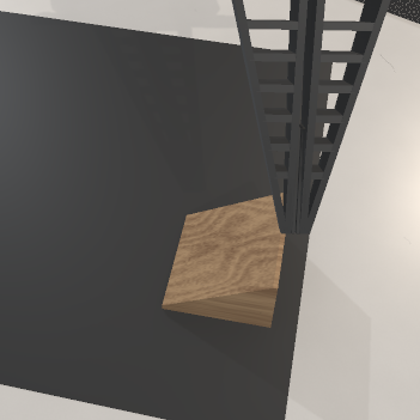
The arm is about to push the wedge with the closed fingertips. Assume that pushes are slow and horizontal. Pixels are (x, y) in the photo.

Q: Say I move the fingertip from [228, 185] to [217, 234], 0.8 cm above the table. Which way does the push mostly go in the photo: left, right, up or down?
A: down

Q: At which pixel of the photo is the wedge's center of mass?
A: [241, 258]

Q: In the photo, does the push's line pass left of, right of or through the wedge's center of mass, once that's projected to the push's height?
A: Left of it

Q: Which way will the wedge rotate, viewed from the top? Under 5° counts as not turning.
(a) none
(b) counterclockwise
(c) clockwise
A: b
